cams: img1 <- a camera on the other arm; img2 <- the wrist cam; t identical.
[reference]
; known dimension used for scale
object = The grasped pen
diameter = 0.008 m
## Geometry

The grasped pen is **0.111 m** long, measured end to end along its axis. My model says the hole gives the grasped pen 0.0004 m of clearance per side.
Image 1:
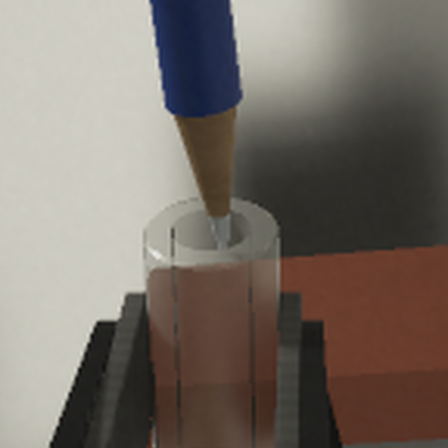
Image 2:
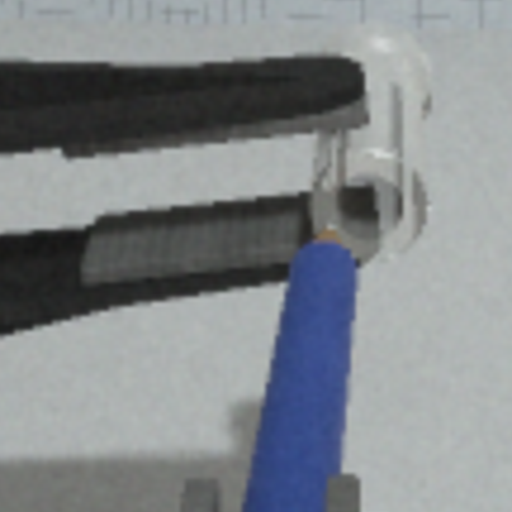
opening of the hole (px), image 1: (211, 228)
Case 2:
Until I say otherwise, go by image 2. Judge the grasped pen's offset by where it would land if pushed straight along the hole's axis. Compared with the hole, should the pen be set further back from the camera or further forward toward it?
Further forward
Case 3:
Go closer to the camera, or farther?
Closer.
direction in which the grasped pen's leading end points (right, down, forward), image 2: [0.00, -0.14, 0.99]
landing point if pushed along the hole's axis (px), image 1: (223, 253)
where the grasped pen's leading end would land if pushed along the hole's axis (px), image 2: (330, 224)
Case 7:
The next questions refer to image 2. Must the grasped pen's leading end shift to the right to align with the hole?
yes
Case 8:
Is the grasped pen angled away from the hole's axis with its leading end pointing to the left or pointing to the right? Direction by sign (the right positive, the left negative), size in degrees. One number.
0.9
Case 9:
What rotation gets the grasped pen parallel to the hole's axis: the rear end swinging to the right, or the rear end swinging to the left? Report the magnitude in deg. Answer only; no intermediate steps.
0.9° right
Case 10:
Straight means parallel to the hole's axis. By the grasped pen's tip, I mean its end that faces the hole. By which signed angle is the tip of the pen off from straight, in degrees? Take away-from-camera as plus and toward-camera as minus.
+5.3°
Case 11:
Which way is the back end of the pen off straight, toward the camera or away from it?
Toward the camera, by 5.3°.
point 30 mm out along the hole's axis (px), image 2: (364, 316)
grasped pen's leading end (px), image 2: (330, 226)
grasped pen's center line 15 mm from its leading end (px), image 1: (206, 121)
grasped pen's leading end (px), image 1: (223, 248)
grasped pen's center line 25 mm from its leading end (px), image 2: (320, 297)
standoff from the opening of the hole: 0.6 mm
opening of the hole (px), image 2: (368, 207)
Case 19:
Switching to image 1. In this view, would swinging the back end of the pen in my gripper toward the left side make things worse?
Yes
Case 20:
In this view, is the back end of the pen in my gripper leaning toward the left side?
Yes
